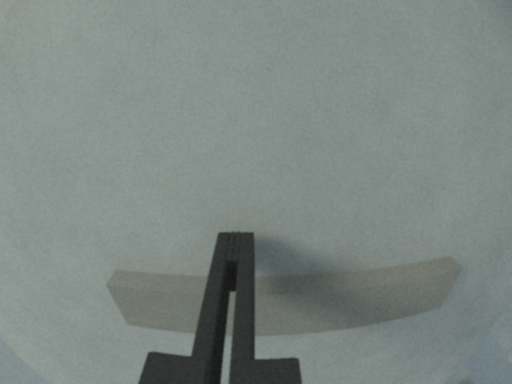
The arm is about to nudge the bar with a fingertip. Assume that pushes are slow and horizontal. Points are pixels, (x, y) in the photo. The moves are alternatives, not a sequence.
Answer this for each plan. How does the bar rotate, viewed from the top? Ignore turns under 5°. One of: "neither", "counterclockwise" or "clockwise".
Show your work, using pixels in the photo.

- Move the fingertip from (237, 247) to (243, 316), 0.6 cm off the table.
Center of mass: (298, 306)
Looking along the push, its line passes 3.1 cm right of the center of mass.
Pushing on the right turns it counterclockwise.
Answer: counterclockwise

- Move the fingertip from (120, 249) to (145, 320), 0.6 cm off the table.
Center of mass: (298, 306)
Looking along the push, its line passes 9.3 cm right of the center of mass.
Pushing on the right turns it counterclockwise.
Answer: counterclockwise

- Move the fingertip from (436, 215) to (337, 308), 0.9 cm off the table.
Center of mass: (298, 306)
Looking along the push, its line passes 1.9 cm left of the center of mass.
Pushing on the left turns it clockwise.
Answer: clockwise

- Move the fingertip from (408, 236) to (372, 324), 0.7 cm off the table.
Center of mass: (298, 306)
Looking along the push, its line passes 5.3 cm left of the center of mass.
Pushing on the left turns it clockwise.
Answer: clockwise

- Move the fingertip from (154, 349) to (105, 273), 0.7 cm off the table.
Center of mass: (298, 306)
Looking along the push, its line passes 10.5 cm left of the center of mass.
Pushing on the left turns it clockwise.
Answer: clockwise

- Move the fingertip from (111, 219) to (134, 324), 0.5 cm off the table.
Center of mass: (298, 306)
Looking along the push, its line passes 9.9 cm right of the center of mass.
Pushing on the right turns it counterclockwise.
Answer: counterclockwise

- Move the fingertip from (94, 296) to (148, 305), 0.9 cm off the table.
Center of mass: (298, 306)
The line of the push goes through the center of mass.
That leaves almost no lever to turn it.
Answer: neither

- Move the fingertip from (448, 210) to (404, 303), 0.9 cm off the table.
Center of mass: (298, 306)
Looking along the push, its line passes 7.0 cm left of the center of mass.
Pushing on the left turns it clockwise.
Answer: clockwise
